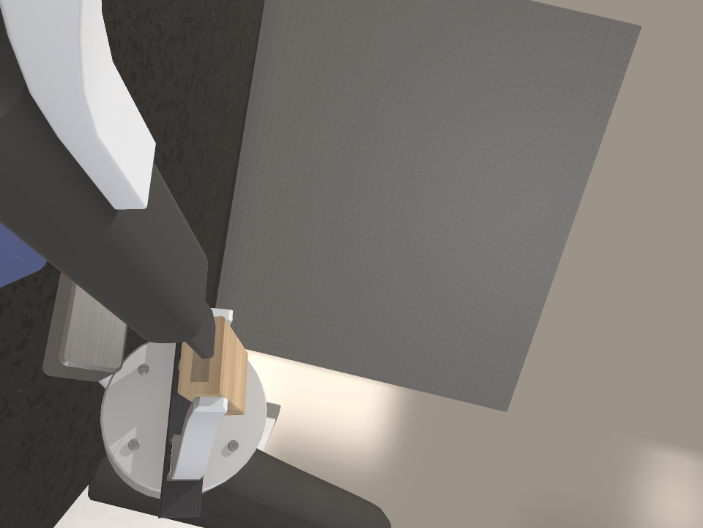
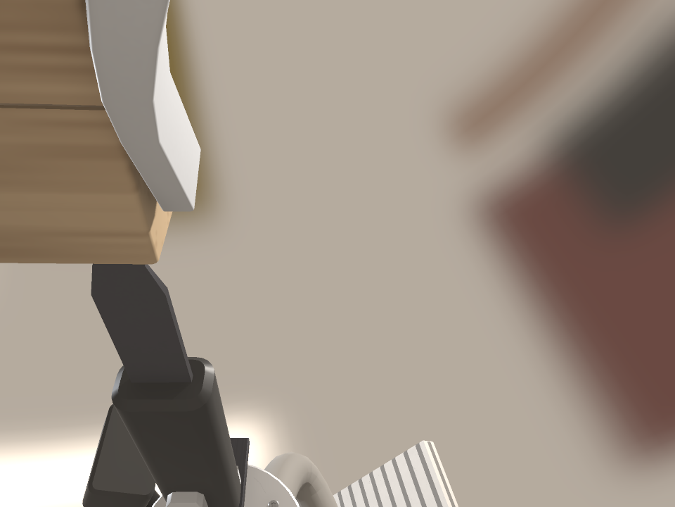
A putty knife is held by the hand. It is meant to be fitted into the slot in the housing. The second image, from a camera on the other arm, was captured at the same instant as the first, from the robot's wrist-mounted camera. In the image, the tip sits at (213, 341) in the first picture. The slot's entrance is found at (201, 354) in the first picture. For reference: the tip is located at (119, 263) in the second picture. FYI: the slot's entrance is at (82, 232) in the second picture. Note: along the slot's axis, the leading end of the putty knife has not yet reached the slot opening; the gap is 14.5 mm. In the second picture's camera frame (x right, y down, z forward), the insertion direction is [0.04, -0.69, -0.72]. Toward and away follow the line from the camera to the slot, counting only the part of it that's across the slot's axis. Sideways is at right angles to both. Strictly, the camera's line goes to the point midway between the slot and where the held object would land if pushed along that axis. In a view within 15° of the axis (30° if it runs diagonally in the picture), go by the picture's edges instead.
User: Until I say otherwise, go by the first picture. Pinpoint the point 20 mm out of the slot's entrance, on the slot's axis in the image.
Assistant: (185, 337)
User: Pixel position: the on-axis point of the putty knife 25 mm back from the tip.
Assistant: (192, 316)
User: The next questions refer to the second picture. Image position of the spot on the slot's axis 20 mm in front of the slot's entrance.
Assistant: (115, 311)
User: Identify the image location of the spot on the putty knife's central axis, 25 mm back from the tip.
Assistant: (148, 341)
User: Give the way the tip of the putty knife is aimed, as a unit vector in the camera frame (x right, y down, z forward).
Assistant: [0.04, -0.69, -0.72]
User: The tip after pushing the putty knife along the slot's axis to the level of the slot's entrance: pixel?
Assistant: (96, 203)
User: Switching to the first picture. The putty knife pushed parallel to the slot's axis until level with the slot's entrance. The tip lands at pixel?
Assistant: (222, 352)
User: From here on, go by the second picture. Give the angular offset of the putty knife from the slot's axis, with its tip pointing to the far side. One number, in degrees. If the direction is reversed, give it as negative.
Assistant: 0
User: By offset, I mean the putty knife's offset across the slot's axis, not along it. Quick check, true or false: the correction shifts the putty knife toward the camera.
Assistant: True
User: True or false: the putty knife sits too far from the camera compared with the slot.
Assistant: True
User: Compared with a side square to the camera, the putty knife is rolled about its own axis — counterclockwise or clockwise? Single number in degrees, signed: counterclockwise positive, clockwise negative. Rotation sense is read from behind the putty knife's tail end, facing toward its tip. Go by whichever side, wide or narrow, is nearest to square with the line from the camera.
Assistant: 28
